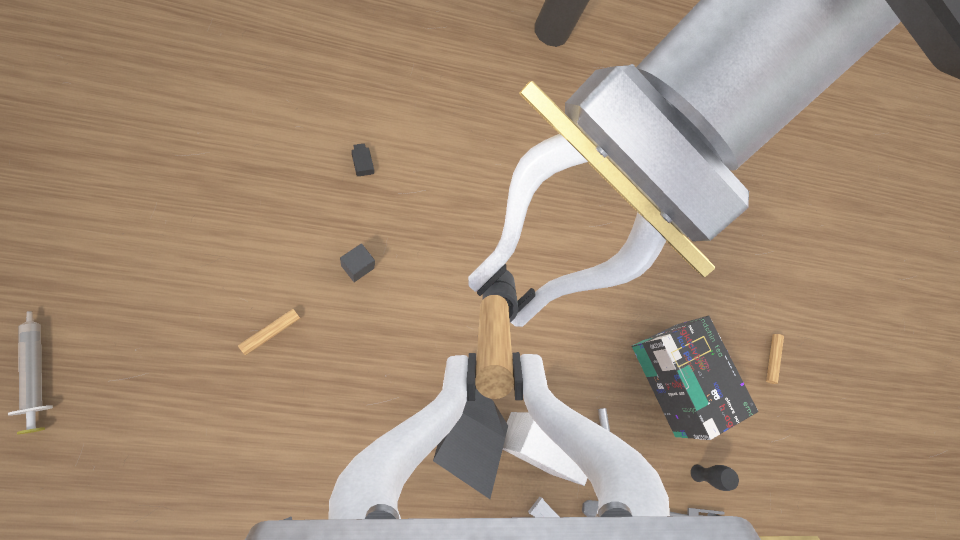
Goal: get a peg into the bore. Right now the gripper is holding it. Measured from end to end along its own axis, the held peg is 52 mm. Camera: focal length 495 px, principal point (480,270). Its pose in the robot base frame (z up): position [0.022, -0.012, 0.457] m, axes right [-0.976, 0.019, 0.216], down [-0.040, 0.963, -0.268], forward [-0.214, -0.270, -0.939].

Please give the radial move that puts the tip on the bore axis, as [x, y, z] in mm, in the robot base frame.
[-3.1, 4.3, -2.3]
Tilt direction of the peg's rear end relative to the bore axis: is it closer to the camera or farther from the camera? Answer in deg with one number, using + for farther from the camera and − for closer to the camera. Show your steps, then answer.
If it were straight, the peg would be seen about 23° from end-on
It's seen about 23° from end-on
Its rear end leans 23 - 23 = 0°
=> 0
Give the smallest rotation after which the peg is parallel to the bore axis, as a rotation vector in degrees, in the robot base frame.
[-1, 0, 0]
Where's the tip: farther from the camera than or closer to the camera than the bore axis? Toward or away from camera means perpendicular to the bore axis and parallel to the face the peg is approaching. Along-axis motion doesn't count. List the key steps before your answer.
Tip at (494,308), bore at (500,309)
Gap along the axis ≈ 10.6 mm
Pushed straight in, it lands at (493,297)
Its miss has a component of 12.2 px closer to the camera
Scale that way ≈ 2.33 px/mm
Offset = 12.2 / 2.33 = 5.2 mm
=> closer
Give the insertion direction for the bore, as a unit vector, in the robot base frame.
[-0.20, -0.57, -0.80]
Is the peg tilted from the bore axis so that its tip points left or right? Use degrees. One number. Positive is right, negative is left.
0
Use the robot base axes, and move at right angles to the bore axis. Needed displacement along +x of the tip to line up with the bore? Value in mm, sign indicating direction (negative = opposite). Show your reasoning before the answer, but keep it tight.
Move right ≈ 2.3 mm, along [-0.97, -0.01, 0.26]
Move farther from the camera ≈ 5.3 mm, along [-0.16, 0.82, -0.55]
x: 2.3 × -0.97 + 5.3 × -0.16 = -3.1 mm
=> -3.1
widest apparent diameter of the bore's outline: 27 px
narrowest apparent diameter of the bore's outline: 25 px
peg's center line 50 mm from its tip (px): (494,377)
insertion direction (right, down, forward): [0.02, -0.33, 0.95]
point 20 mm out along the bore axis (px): (501,331)
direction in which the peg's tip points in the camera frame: [0.03, -0.32, 0.95]
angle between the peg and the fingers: 1 degree
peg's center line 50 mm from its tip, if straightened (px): (496,379)
